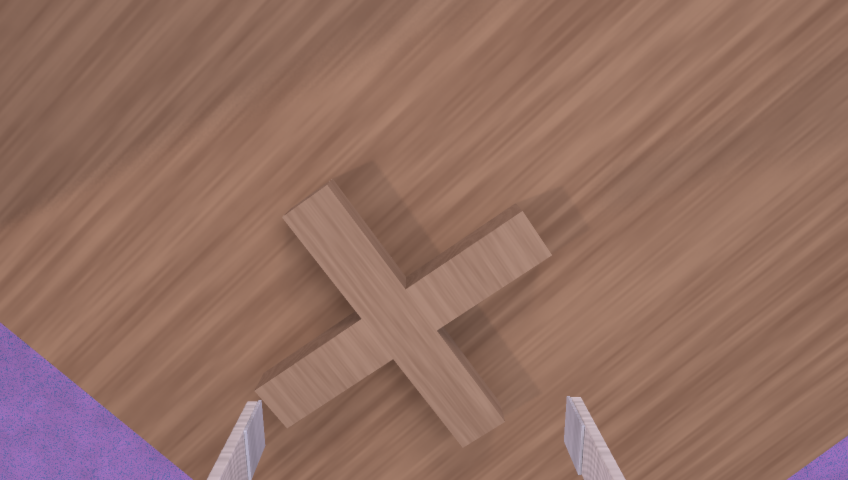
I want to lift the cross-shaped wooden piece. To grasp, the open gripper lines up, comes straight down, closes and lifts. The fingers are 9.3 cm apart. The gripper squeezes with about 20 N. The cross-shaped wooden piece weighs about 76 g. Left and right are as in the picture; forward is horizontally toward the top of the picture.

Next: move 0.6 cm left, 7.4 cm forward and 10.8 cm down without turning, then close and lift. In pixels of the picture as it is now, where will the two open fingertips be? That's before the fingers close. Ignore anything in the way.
(297, 145) and (502, 143)

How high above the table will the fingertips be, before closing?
0.7 cm

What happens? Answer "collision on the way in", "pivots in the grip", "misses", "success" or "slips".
misses

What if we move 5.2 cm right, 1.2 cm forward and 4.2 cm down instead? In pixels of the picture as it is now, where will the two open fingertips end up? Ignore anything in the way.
(428, 328) and (675, 325)

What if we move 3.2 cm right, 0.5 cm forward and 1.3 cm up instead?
(362, 430) and (687, 425)

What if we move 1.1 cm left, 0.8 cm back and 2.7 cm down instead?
(251, 400) and (513, 396)

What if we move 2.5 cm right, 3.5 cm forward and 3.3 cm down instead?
(351, 280) and (617, 277)
